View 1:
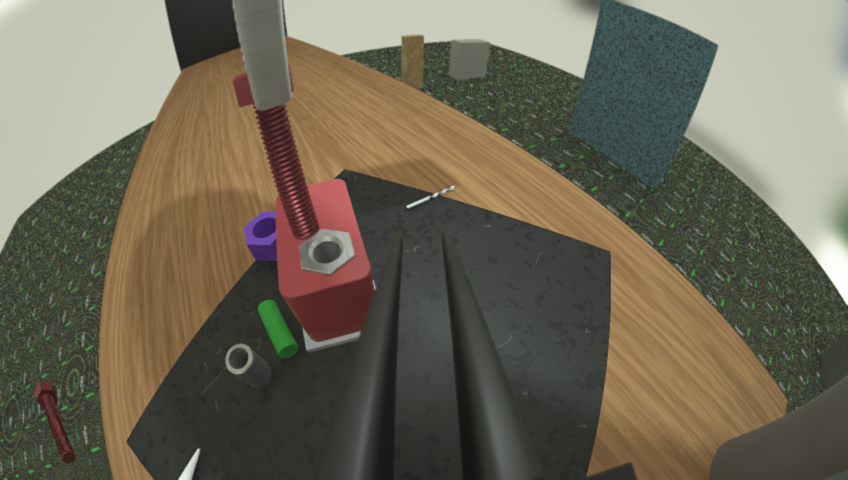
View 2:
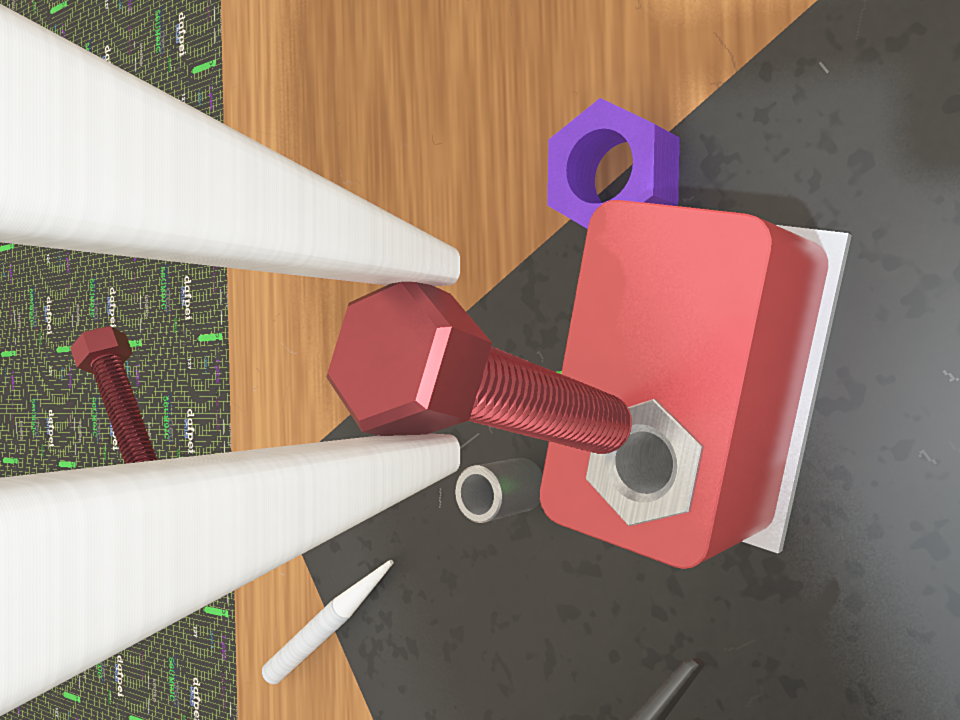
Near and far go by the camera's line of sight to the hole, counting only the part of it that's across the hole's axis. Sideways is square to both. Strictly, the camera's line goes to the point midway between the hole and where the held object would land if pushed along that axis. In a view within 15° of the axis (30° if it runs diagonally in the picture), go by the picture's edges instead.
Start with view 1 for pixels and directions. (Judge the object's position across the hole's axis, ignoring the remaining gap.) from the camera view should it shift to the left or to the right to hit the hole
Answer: to the right
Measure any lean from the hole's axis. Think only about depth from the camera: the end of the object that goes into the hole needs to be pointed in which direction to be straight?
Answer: Away from the camera
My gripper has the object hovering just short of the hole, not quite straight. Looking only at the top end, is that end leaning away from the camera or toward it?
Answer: Away from the camera.
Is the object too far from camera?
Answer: Yes
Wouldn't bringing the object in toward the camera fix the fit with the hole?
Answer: Yes
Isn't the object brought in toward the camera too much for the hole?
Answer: No
